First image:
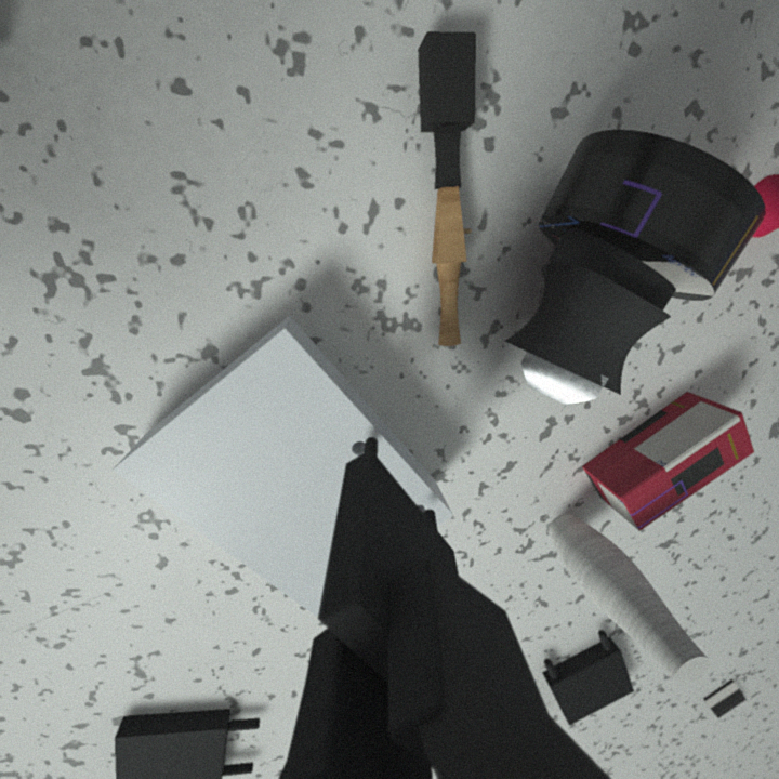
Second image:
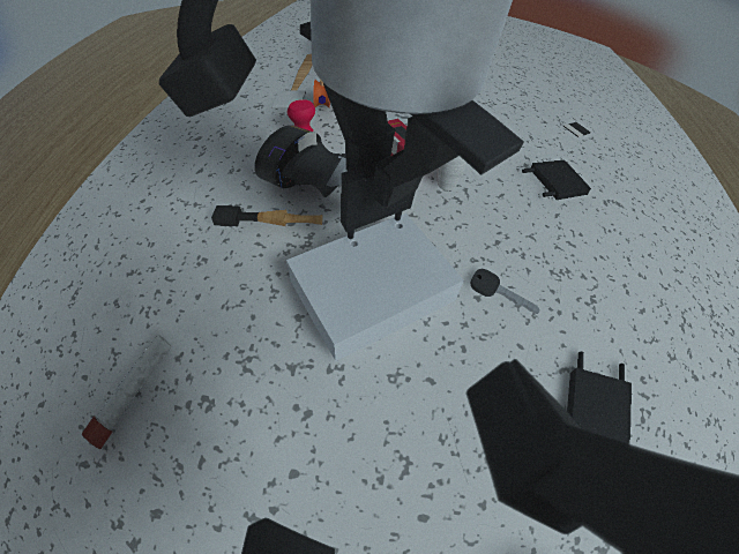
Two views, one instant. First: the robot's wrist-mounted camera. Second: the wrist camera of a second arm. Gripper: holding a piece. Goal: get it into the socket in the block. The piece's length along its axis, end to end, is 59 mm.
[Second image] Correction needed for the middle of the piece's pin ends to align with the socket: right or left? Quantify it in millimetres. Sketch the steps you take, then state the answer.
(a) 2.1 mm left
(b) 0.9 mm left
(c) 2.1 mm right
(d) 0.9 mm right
Leading end at (374, 227), socket at (377, 234)
Gap along the axis ≈ 2.6 mm
Pushed straight in, it lands at (374, 230)
Its miss has a component of 3.3 px left
Scale that way ≈ 1.57 px/mm
Offset = 3.3 / 1.57 = 2.1 mm
Answer: c

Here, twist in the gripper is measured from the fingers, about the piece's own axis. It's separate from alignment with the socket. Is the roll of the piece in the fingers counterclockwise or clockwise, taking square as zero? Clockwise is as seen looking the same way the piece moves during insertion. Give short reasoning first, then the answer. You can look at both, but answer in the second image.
Across its leading end, its midline runs from (347, 238) to (399, 217)
Square in the fingers, that would run from (350, 242) to (396, 213)
So it's rolled about 12° clockwise
Answer: Clockwise

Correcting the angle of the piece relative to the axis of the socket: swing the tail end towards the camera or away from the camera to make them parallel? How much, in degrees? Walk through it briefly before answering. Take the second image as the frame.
If it were straight, the piece would be seen about 44° from end-on
It's seen about 33° from end-on
Its tail end leans 44 - 33 = 11° towards the camera, so its leading end points away from the camera
Answer: Away, 11°

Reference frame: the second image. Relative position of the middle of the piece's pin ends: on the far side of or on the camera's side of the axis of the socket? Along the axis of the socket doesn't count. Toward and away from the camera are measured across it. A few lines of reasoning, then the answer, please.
The second image: leading end at (374, 227), socket at (377, 234)
The first image: leading end at (401, 478), socket at (391, 480)
Let g be the gap along the axis, d the offset away from the second image's camera, and s the offset to the right in the second image
s ≈ -2.1 mm
In the second image it looks 4.0 mm out along the axis: 0.68 g + 0.73 d = 4.0
In the first image it looks 3.4 mm across the axis (right is positive): 0.97 d - 0.23 s = 3.4
Solving: g = 2.7 mm, d = 3.0 mm
Answer: Far side

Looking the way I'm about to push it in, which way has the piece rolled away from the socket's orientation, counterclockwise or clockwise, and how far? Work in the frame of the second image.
Clockwise, 3°.

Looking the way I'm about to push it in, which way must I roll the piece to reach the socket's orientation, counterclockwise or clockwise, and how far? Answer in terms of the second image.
Counterclockwise, 3°.
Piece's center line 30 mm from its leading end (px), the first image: (405, 552)
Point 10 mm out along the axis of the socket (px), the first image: (397, 499)
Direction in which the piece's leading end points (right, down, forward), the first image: [0.00, -0.39, 0.92]
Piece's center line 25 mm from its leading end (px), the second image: (378, 204)
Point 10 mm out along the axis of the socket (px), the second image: (378, 223)
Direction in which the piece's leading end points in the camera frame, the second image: [-0.07, 0.43, 0.90]
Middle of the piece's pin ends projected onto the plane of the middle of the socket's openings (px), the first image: (399, 474)

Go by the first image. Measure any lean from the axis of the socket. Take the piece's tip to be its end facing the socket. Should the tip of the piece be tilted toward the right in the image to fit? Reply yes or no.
no
